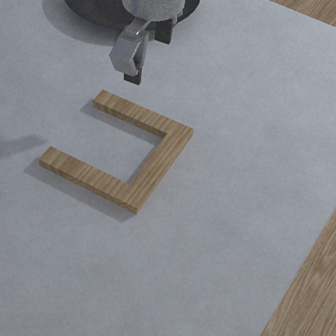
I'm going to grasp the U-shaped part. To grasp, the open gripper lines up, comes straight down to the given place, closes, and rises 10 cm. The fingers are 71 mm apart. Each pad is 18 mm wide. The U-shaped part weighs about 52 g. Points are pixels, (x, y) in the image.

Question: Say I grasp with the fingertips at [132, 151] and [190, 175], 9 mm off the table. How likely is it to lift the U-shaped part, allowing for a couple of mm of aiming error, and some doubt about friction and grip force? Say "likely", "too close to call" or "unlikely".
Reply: too close to call
